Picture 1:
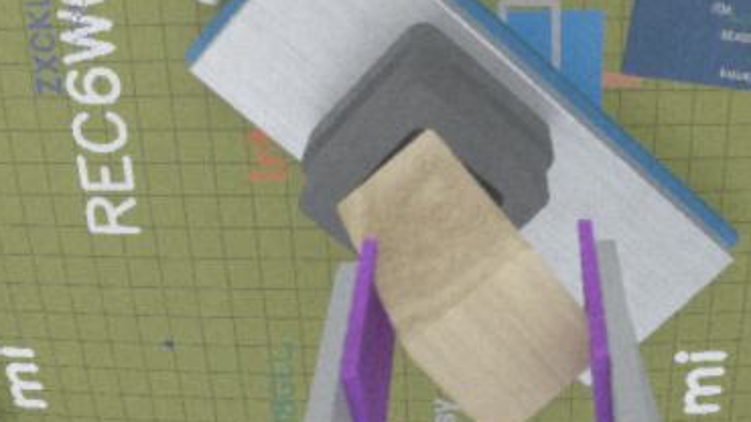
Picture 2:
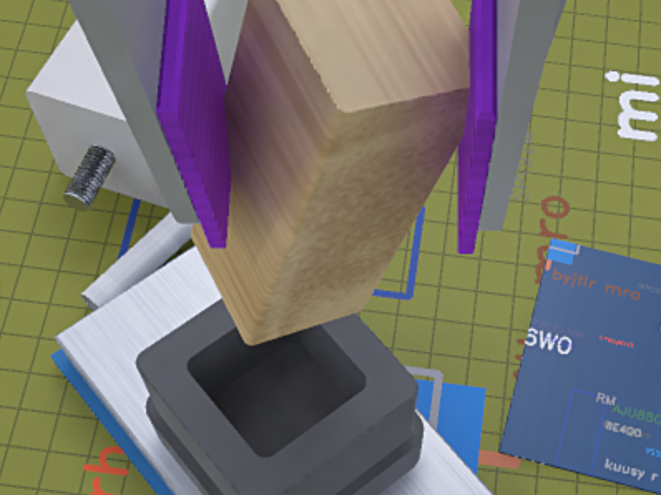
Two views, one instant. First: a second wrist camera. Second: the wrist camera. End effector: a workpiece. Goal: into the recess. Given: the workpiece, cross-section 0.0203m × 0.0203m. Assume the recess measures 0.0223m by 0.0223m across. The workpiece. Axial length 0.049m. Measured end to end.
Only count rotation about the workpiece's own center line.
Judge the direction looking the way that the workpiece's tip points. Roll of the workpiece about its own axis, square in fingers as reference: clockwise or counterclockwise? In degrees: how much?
30 degrees counterclockwise

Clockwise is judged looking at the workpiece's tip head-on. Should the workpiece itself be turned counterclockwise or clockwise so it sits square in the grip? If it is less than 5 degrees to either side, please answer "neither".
Counterclockwise
